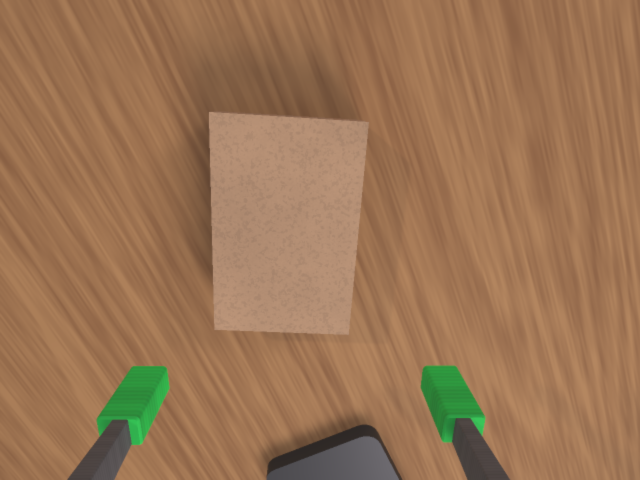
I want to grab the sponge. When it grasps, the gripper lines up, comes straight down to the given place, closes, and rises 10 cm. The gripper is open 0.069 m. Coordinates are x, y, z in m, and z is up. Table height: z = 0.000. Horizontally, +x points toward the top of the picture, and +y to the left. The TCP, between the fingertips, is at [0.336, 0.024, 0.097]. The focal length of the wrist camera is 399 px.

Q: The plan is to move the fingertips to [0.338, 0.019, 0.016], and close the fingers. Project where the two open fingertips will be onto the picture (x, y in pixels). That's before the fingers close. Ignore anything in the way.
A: [237, 262] and [384, 263]

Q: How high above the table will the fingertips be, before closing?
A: 0.016 m

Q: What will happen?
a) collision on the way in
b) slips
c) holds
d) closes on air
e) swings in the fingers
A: a
